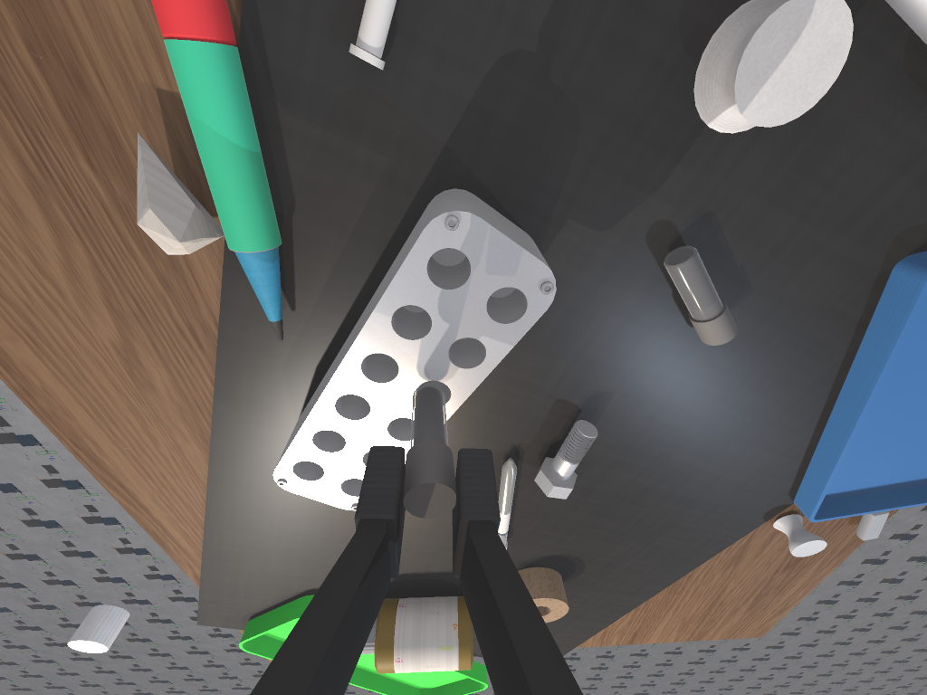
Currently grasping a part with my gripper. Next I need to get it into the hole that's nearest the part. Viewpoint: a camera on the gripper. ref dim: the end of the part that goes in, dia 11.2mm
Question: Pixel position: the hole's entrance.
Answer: (433, 394)

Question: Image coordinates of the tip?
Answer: (428, 395)

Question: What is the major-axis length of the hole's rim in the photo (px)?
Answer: 35 px

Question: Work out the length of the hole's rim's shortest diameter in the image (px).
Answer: 27 px

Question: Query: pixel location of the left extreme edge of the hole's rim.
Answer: (415, 393)

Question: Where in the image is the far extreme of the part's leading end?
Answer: (428, 406)

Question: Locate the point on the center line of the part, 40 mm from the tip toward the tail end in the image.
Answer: (430, 488)

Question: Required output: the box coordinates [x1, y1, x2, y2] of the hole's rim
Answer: [415, 380, 451, 407]

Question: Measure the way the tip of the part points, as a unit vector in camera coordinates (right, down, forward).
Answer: [-0.09, -0.49, 0.87]

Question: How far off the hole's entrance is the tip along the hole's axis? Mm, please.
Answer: 5 mm

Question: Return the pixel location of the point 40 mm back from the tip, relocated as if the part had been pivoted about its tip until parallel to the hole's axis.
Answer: (422, 496)

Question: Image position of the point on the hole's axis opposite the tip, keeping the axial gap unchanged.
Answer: (432, 404)

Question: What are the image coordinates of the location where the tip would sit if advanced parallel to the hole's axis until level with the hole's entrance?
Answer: (429, 385)

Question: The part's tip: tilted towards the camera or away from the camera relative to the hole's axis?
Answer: away

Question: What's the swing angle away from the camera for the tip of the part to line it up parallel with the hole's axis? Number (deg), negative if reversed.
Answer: -5

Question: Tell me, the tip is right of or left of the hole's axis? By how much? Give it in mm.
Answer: left, 2 mm

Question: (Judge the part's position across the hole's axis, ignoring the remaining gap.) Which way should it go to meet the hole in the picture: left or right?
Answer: Right

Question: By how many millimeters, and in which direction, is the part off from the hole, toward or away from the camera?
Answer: 4 mm toward the camera

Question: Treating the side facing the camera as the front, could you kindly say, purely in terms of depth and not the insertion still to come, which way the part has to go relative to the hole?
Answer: Toward the back

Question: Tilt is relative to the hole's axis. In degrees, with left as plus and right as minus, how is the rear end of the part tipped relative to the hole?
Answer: -3°

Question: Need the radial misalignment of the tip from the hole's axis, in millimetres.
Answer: 4 mm
